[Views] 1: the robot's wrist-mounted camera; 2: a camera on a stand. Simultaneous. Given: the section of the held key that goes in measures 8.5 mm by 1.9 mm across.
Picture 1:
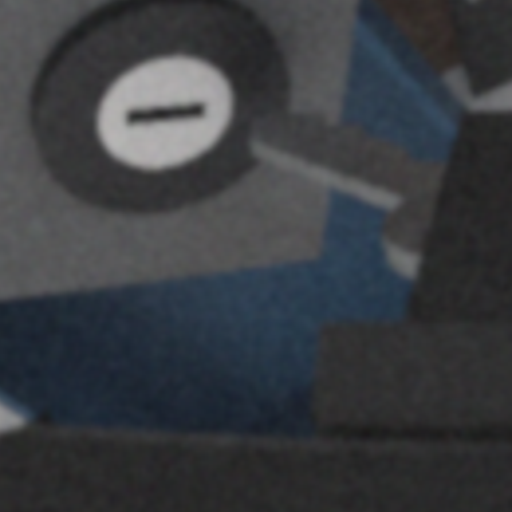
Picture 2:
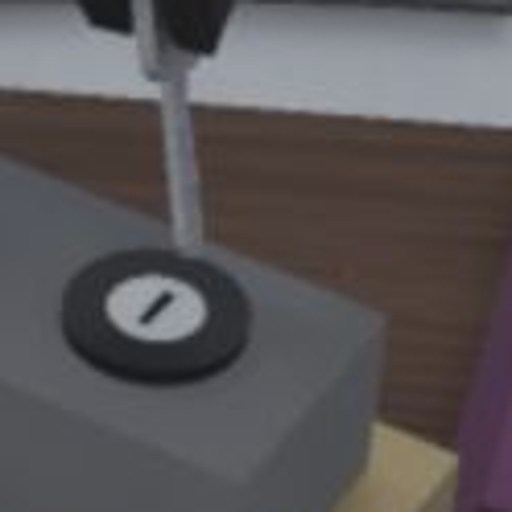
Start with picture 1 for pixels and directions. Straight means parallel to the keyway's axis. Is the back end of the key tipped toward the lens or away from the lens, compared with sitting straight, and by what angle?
Toward the lens, 12°

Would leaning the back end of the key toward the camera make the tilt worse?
Yes

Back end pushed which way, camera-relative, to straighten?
Away from the camera.

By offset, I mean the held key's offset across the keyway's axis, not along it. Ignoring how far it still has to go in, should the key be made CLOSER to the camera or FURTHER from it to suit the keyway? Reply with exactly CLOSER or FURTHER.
CLOSER

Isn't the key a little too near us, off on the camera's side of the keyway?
No

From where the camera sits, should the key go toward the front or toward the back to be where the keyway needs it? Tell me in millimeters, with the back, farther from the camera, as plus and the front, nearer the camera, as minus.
-4 mm

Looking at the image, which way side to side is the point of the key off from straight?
Left

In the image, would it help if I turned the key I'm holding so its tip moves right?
Yes

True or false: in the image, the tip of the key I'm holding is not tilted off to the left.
False

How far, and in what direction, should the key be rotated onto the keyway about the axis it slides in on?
11 degrees clockwise

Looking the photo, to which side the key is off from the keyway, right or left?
Right

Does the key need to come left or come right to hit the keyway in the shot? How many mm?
Left, 9 mm

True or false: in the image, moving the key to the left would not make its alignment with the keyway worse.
True
